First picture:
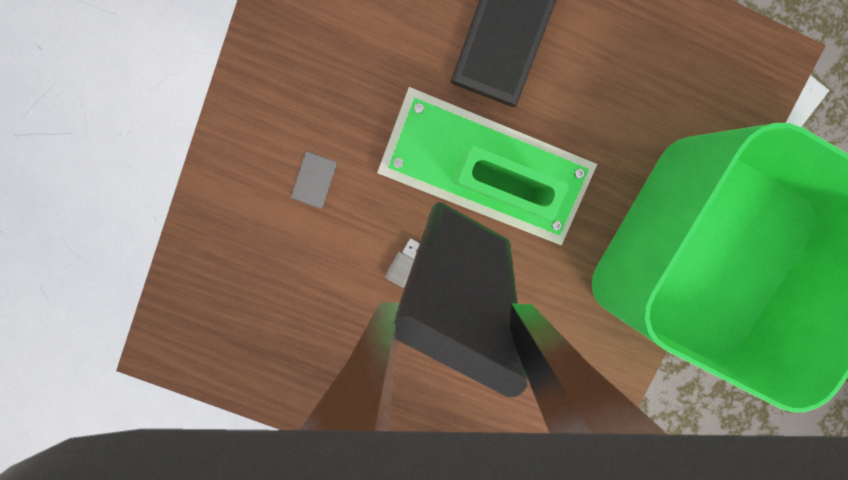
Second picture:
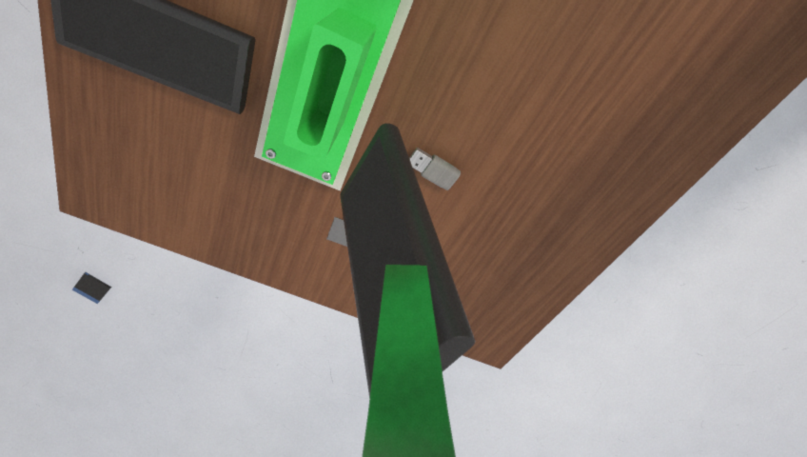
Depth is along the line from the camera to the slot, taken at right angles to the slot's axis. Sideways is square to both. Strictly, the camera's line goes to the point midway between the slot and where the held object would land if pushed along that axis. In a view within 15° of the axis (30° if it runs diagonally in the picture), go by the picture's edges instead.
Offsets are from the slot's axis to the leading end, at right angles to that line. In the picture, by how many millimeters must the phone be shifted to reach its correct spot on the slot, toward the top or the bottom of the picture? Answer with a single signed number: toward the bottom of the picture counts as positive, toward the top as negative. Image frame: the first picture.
-23.6 mm
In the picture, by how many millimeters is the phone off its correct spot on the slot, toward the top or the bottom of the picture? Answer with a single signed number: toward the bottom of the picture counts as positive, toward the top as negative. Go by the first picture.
+23.6 mm
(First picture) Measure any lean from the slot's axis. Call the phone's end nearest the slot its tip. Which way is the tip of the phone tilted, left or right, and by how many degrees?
Right, 9 degrees
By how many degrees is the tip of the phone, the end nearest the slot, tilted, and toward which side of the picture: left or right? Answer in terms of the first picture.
9° to the right
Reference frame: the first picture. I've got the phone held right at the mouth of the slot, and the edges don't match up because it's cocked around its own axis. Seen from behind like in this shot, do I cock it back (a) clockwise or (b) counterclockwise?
b
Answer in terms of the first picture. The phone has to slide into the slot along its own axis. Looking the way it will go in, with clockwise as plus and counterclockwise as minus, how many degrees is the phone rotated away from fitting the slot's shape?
+8°
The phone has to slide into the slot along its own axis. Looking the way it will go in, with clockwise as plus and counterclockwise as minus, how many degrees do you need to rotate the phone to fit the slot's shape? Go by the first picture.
-8°
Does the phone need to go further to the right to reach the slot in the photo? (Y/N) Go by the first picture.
Y
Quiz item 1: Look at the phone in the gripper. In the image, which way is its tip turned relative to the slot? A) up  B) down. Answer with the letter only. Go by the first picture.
A
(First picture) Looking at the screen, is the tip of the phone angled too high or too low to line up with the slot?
Too high
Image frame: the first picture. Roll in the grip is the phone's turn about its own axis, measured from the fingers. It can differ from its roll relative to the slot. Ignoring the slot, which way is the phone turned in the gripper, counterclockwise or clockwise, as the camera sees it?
It's turned clockwise in the gripper.
